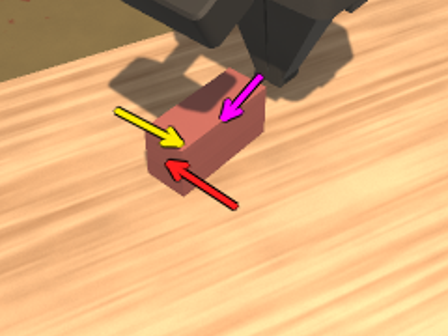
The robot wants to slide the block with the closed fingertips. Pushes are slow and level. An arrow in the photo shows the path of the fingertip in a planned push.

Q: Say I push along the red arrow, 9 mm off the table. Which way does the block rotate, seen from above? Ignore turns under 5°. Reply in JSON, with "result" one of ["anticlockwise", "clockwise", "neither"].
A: {"result": "clockwise"}
